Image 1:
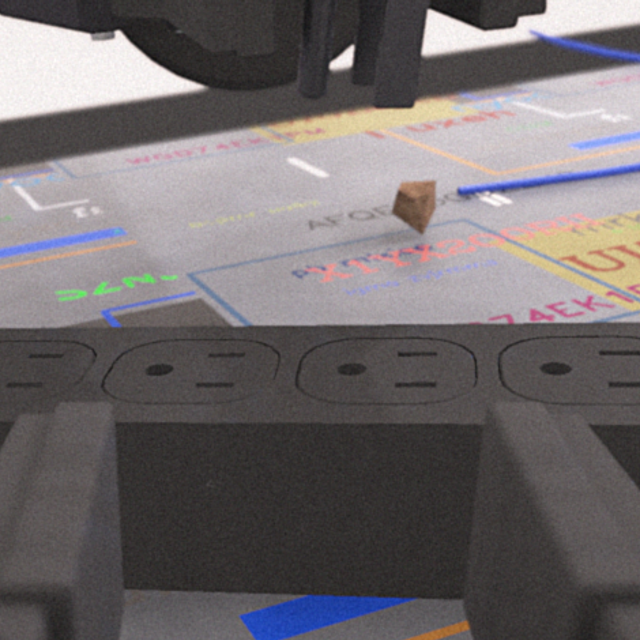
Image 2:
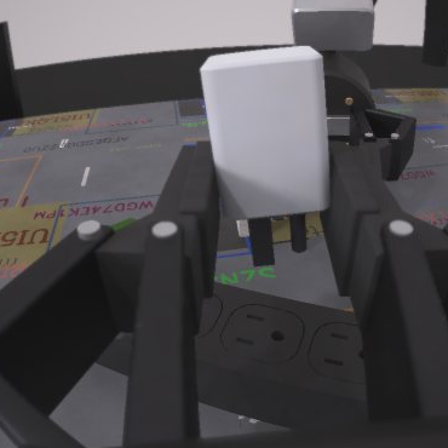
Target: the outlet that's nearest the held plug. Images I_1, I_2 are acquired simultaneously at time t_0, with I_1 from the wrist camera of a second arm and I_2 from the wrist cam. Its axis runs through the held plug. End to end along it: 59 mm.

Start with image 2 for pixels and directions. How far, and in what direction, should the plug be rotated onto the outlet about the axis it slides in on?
19 degrees clockwise
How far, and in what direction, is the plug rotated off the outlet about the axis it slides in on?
19 degrees counterclockwise
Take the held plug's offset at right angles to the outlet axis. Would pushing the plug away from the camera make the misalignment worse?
No
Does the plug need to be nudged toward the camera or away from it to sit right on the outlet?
Away from it
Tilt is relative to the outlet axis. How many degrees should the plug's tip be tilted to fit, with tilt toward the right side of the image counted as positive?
-7°
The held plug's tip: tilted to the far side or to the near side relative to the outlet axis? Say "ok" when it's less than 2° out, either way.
near side
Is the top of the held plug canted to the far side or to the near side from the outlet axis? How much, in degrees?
far side, 5°
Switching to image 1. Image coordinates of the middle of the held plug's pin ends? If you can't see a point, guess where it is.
(348, 95)
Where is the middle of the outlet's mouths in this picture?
(386, 369)
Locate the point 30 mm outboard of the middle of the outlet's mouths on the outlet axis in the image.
(385, 193)
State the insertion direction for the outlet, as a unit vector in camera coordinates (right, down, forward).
[0.07, 0.86, 0.51]
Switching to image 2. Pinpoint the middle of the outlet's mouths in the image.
(263, 332)
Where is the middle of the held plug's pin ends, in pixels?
(280, 251)
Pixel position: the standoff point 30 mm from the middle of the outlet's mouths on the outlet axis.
(265, 275)
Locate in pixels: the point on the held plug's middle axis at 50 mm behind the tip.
(264, 89)
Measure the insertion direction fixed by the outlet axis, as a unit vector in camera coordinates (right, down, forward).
[0.00, 0.87, 0.49]
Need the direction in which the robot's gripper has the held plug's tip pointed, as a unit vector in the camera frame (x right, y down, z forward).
[0.12, 0.91, 0.40]
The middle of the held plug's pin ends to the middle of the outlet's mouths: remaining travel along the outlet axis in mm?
44 mm
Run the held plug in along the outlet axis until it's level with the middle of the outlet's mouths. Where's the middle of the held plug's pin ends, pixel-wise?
(275, 342)
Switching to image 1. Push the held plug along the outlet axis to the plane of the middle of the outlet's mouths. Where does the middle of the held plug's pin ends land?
(354, 361)
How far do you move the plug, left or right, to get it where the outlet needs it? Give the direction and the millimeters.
5 mm right
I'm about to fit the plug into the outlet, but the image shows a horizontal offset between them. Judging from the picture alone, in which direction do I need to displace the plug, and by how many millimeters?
Right, 5 mm.
